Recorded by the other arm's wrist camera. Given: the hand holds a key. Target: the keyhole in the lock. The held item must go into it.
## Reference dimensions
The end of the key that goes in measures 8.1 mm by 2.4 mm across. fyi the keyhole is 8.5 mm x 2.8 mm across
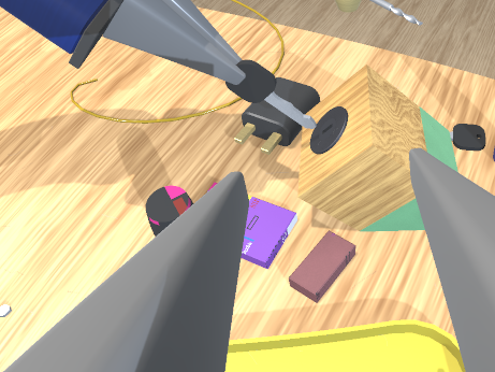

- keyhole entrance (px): (327, 129)
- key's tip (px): (314, 126)
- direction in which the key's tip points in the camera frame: [0.73, 0.50, 0.47]
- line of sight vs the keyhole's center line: 62°
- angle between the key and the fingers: 0°
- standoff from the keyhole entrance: 7.5 mm
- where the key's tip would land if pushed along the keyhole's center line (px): (324, 132)

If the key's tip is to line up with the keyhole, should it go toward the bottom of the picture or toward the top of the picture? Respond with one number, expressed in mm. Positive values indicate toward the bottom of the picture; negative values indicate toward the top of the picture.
-2.6

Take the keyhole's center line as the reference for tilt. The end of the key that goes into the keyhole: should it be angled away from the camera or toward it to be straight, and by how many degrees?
Away from the camera, 3°

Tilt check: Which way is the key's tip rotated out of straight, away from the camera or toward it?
The tip is rotated 3° toward the camera.

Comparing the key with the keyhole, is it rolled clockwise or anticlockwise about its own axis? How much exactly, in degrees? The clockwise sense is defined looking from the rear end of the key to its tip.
Can't tell exactly from this view: somewhere between 27° clockwise and 9° anticlockwise. I'd look again from closer, or from another side.

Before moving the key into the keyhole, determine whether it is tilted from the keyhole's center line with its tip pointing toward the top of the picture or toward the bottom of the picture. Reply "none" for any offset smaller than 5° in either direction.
none
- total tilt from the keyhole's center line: 3°
